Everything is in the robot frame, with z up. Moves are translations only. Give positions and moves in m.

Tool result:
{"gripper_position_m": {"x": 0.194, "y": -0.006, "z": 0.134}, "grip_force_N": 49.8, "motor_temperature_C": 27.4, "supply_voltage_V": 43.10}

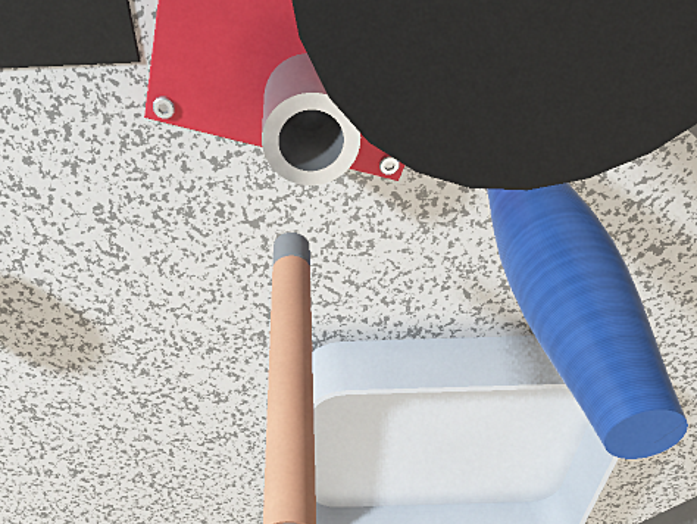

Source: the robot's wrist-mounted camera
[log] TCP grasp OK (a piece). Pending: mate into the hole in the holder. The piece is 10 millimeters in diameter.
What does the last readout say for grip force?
49.8 N
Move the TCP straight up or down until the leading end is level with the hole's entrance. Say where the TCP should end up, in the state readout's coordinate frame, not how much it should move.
{"x": 0.194, "y": -0.006, "z": 0.117}
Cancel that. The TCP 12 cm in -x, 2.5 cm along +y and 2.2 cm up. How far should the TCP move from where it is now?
{"x": -0.120, "y": 0.025, "z": 0.022}
